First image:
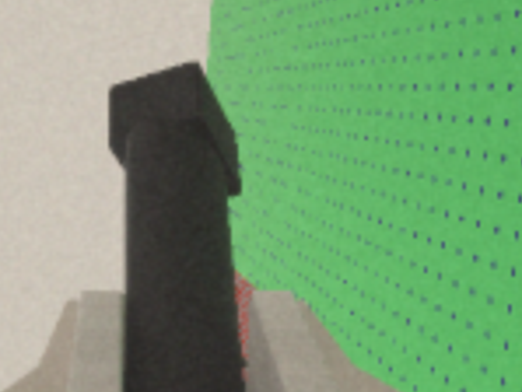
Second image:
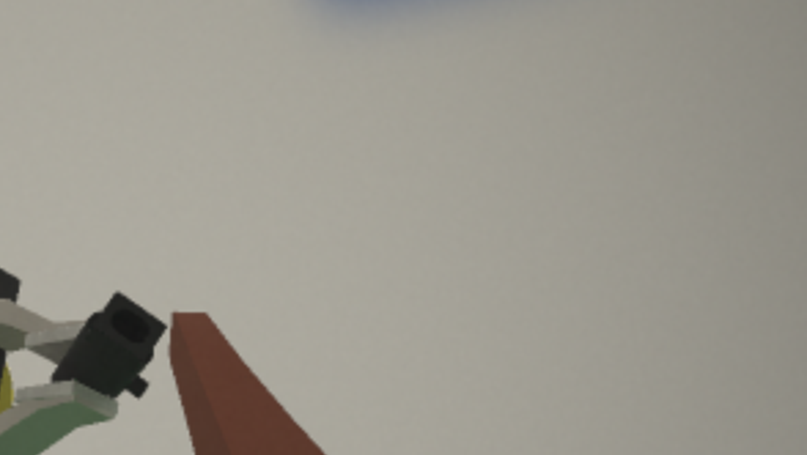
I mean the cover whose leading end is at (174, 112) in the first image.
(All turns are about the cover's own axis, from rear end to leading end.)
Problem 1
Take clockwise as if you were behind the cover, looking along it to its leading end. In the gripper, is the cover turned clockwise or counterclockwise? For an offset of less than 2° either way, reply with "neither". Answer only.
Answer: Counterclockwise
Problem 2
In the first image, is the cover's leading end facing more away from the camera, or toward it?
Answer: Away
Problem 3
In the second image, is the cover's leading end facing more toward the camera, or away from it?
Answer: Toward
